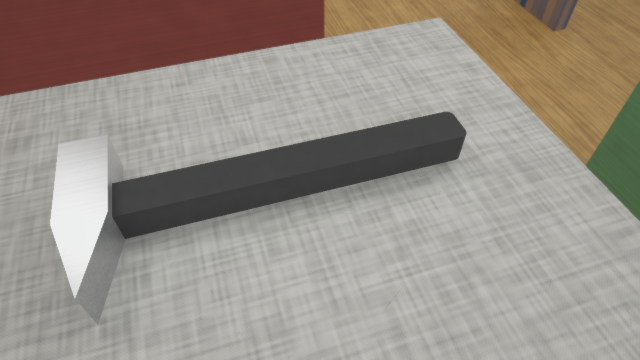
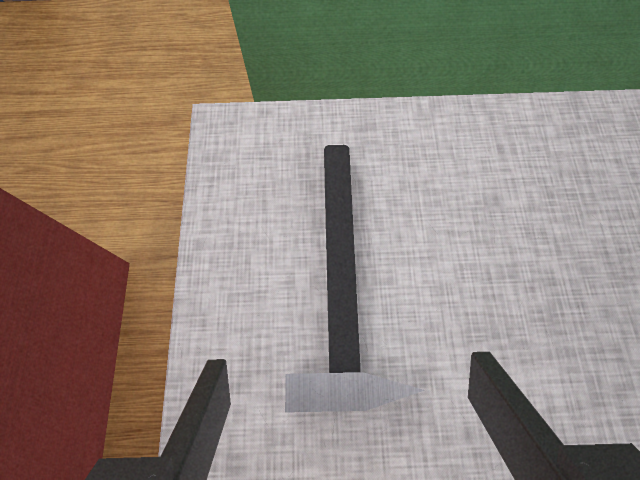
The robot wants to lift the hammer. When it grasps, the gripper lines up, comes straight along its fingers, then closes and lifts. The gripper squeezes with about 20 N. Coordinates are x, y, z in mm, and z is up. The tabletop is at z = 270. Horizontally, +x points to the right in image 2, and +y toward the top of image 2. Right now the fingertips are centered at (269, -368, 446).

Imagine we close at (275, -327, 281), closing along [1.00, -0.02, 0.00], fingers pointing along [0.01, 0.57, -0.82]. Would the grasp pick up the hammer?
Yes
